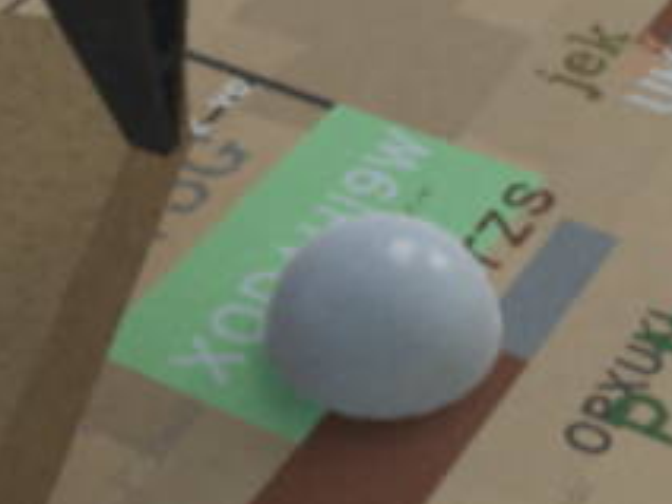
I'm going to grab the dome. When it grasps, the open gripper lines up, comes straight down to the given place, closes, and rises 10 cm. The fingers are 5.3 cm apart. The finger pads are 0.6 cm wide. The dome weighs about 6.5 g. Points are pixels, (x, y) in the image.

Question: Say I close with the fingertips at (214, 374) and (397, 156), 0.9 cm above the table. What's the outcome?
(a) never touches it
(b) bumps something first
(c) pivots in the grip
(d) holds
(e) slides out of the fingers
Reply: e
